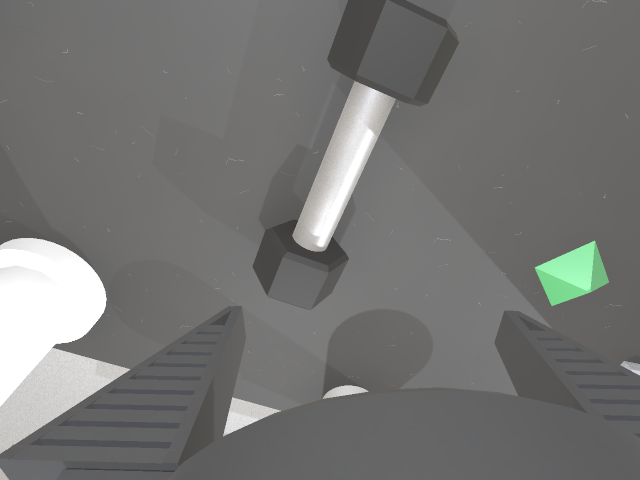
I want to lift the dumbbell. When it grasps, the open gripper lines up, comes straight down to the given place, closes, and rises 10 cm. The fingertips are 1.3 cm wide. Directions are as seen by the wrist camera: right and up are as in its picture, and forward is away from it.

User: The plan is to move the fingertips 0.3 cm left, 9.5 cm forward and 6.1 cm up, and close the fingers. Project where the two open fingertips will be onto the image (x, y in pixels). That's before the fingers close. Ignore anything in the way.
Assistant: (273, 175) and (409, 177)

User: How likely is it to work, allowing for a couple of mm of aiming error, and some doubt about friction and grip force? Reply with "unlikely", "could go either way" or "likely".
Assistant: unlikely

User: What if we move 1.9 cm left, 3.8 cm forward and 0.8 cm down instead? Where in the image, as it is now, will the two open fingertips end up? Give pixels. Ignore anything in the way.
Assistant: (217, 321) and (405, 324)

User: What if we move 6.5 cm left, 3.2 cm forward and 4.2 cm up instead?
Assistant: (93, 196) and (288, 198)
